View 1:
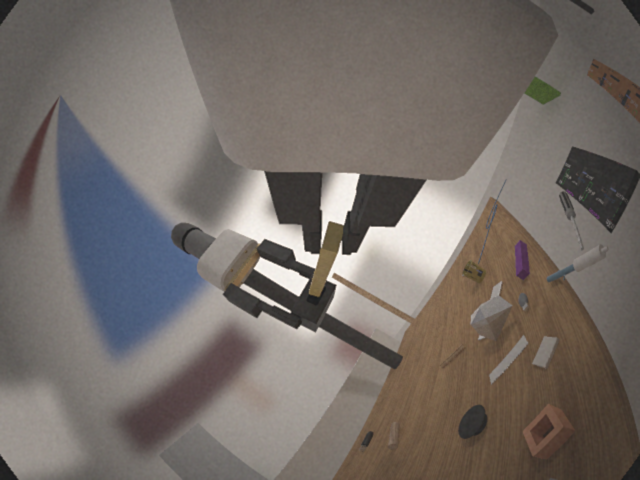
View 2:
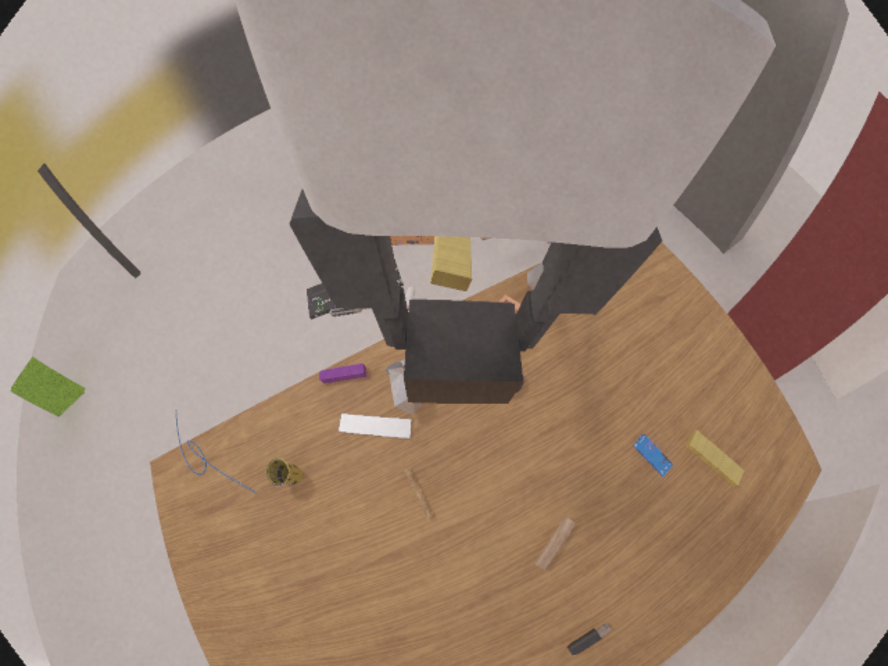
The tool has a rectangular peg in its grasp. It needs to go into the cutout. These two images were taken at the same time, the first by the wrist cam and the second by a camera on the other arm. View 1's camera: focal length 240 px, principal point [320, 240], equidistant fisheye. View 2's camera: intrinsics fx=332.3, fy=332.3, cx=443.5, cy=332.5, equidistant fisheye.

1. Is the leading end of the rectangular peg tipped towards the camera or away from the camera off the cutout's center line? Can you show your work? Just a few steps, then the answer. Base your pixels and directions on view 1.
If it were straight, the rectangular peg would be seen about 24° from end-on
It's seen about 20° from end-on
Its back end leans 24 - 20 = 4° towards the camera, so its leading end points away from the camera
=> Away

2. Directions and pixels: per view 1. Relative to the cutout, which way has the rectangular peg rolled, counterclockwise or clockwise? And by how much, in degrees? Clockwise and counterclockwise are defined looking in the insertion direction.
Counterclockwise, 13°

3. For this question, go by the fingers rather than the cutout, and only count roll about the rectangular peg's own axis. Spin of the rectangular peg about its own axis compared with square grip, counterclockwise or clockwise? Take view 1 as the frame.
Clockwise

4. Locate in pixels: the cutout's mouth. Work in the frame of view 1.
[316, 293]

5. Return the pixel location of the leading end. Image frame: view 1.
[316, 285]

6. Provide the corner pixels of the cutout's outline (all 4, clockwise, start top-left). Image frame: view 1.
[315, 282], [327, 287], [316, 306], [305, 300]

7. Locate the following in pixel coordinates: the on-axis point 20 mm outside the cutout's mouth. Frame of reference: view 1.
[316, 287]

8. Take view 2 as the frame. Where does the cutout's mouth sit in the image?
[451, 315]

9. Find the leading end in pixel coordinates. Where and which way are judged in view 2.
[451, 281]

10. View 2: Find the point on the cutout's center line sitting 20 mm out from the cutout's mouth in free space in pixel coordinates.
[451, 288]

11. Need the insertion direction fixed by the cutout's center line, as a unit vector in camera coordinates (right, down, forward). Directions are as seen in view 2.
[-0.01, 0.86, -0.51]

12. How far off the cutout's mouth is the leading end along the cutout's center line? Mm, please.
25.4 mm

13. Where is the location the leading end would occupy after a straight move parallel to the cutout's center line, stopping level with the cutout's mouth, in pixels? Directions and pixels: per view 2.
[451, 315]

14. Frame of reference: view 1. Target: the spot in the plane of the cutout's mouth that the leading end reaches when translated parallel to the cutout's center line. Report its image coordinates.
[316, 293]
